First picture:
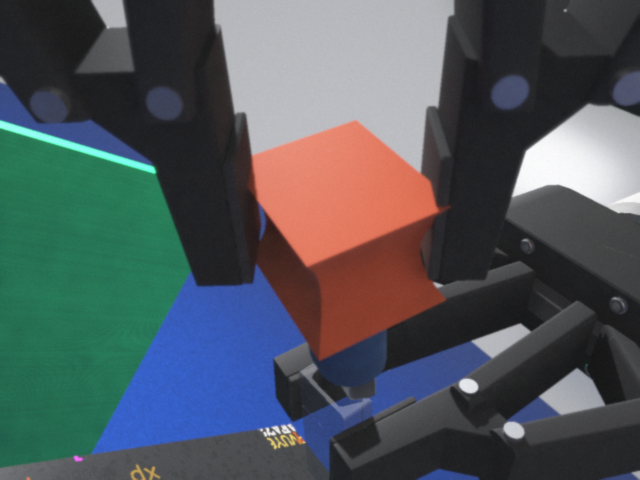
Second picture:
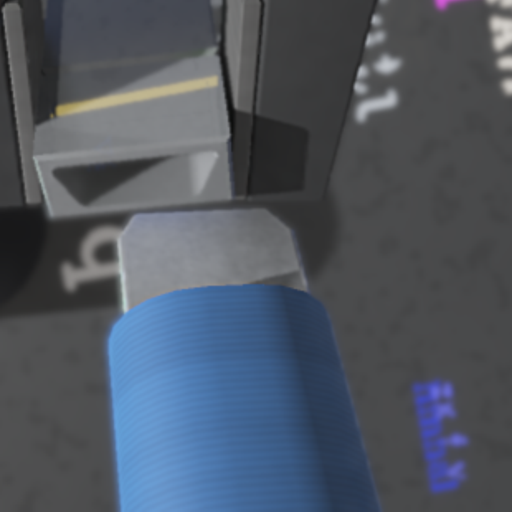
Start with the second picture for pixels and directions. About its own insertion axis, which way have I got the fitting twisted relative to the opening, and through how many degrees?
Clockwise, through 9 degrees.

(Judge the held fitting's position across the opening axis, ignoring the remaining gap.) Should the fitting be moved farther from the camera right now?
Yes

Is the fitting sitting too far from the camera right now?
No

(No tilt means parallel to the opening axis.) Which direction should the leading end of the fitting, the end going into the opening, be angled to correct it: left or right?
right

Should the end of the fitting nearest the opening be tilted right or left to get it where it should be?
right

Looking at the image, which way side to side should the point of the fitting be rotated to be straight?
Right

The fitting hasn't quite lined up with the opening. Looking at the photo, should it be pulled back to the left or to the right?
It should be pulled back to the left.

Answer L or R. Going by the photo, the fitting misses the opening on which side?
R

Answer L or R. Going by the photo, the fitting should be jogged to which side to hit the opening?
L

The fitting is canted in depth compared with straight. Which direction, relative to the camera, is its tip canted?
Toward the camera
